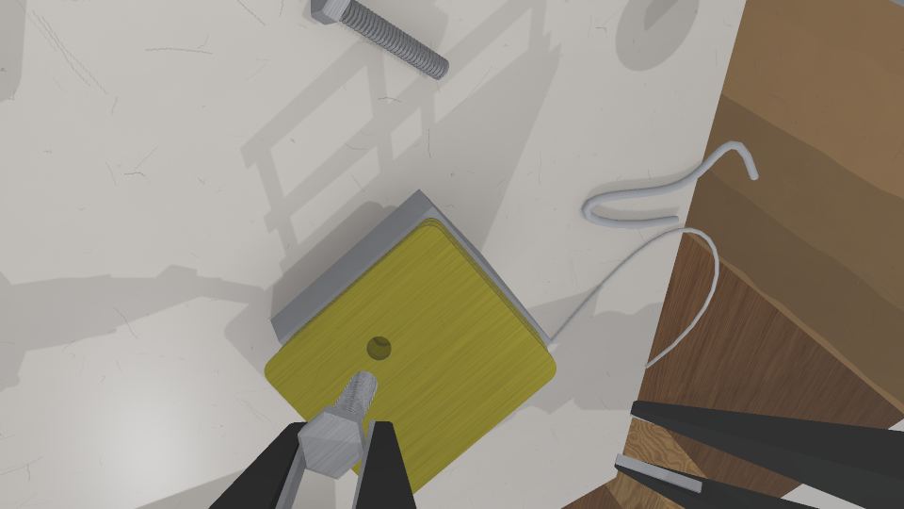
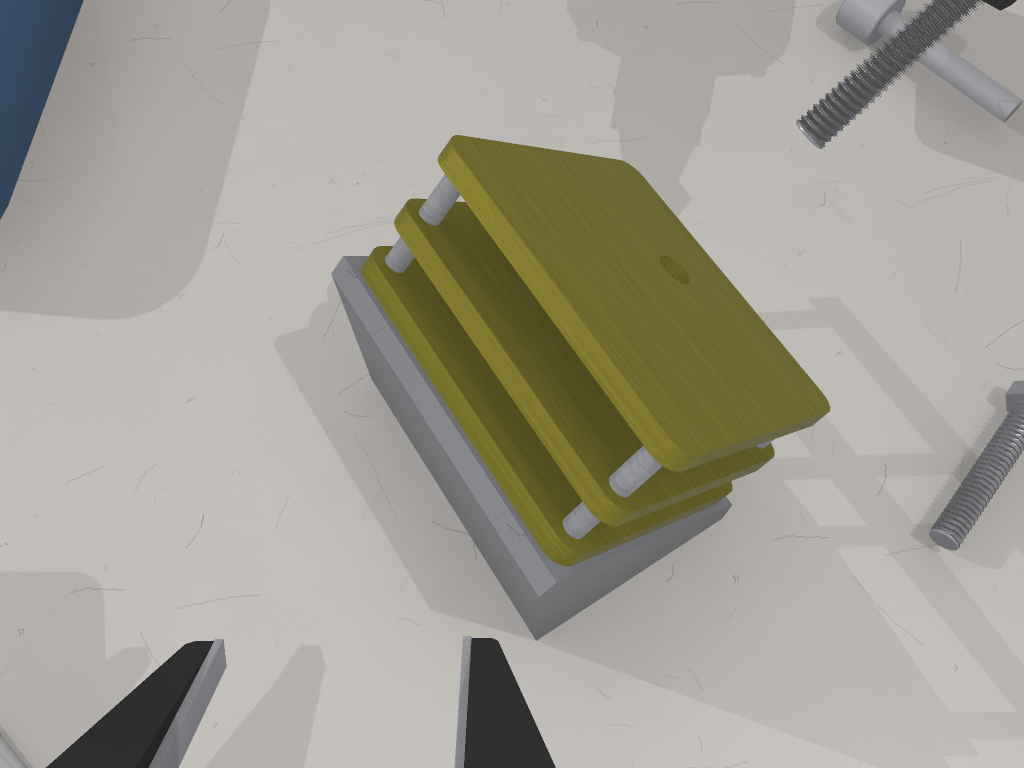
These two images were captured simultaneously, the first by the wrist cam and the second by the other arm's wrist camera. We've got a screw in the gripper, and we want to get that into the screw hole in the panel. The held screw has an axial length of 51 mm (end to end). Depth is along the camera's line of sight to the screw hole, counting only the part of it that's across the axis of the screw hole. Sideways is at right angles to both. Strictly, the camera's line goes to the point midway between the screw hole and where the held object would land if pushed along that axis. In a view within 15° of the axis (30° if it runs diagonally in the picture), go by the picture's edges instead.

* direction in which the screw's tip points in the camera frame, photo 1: [0.00, -0.04, 1.00]
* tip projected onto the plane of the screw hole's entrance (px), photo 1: (378, 345)
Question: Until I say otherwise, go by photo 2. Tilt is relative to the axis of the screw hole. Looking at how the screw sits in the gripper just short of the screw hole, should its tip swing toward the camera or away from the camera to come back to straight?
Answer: Its tip should swing 3° away from the camera.
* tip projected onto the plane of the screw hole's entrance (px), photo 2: (678, 271)
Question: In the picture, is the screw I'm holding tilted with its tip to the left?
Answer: Yes
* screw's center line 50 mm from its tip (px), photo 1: (330, 445)
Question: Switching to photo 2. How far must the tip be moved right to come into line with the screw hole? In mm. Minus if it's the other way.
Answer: -0.8
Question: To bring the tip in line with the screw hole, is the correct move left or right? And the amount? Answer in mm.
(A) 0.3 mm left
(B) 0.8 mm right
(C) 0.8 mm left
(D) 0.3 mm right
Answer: C
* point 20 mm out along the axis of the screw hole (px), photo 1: (372, 366)
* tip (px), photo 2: (808, 135)
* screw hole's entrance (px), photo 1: (379, 348)
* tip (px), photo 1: (364, 384)
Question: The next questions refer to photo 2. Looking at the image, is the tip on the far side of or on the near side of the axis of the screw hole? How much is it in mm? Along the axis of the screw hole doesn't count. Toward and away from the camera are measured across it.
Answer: far side, 0.5 mm
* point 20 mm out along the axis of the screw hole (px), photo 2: (737, 204)
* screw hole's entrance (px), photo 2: (674, 269)
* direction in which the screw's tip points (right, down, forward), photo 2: [-0.64, 0.59, 0.50]
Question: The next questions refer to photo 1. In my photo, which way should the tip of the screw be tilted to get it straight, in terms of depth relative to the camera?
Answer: Toward the camera
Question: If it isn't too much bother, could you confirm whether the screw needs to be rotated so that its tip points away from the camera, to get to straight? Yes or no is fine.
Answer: No
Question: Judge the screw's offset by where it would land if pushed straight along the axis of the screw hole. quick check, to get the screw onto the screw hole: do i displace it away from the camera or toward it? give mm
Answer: away from the camera, 0.8 mm
